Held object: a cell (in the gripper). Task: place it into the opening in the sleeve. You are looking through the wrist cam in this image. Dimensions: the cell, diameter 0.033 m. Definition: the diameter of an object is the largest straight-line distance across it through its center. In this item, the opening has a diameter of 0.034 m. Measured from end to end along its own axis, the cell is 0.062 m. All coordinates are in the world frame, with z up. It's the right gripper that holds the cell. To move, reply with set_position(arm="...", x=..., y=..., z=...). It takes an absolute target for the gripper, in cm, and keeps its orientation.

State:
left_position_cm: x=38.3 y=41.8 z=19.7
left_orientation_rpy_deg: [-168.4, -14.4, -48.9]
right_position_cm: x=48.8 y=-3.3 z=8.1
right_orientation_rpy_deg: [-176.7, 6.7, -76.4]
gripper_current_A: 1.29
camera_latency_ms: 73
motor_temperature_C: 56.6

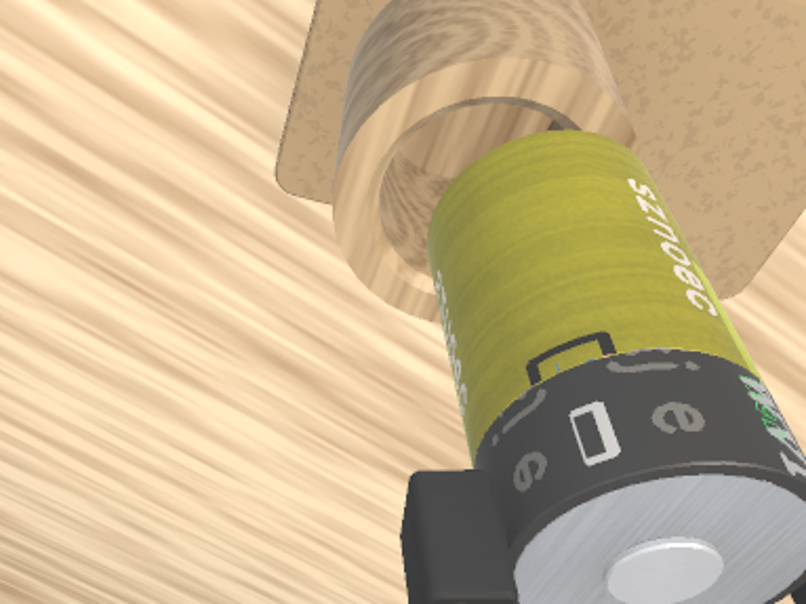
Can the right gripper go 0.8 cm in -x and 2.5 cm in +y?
set_position(arm="right", x=48.0, y=-0.8, z=8.1)
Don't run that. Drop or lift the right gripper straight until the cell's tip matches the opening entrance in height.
set_position(arm="right", x=48.8, y=-3.3, z=6.7)
